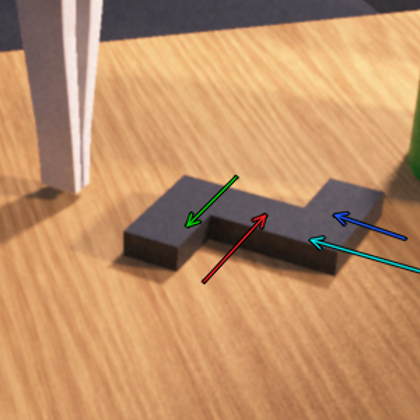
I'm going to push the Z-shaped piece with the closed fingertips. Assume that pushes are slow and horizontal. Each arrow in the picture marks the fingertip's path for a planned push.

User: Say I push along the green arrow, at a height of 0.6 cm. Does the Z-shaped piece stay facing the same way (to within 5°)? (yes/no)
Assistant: no
